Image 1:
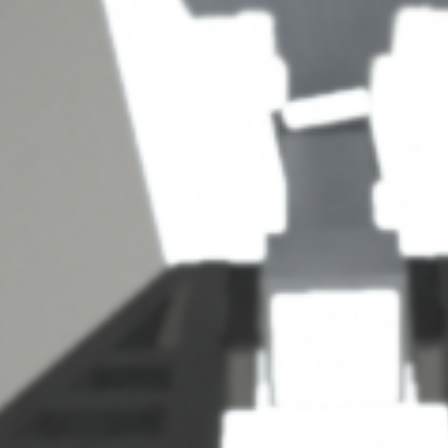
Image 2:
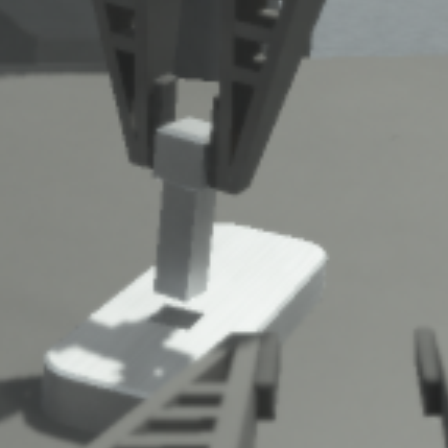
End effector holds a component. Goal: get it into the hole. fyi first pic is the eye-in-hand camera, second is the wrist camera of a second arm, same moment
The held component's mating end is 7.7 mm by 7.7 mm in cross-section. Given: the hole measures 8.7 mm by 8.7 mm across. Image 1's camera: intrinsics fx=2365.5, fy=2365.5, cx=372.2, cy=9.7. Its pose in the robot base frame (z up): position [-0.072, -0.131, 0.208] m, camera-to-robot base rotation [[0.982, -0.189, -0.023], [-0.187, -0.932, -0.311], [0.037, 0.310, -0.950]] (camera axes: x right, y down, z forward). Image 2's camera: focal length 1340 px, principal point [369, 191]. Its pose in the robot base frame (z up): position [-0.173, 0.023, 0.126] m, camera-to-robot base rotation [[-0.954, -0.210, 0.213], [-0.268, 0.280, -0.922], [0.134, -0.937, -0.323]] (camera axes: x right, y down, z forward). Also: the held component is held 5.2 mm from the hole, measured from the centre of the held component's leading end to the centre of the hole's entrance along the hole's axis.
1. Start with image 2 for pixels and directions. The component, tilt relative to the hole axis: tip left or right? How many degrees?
0°
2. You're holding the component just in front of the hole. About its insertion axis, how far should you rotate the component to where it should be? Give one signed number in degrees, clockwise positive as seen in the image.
-10°
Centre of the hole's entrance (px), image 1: [326, 146]
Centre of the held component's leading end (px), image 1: [327, 173]
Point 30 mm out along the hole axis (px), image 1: [333, 287]
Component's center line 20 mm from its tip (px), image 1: [331, 267]
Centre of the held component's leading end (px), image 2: [180, 292]
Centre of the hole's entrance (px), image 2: [176, 316]
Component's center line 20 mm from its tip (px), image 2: [189, 198]
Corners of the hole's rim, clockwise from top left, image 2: [146, 319], [164, 303], [204, 313], [187, 329]
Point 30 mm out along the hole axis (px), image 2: [189, 175]
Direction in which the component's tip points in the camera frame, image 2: [-0.13, 0.94, 0.32]
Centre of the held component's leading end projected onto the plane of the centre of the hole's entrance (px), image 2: [177, 315]
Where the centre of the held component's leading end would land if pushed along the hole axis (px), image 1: [325, 151]
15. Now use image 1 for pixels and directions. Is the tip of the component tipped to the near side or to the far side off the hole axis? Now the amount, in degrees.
0°
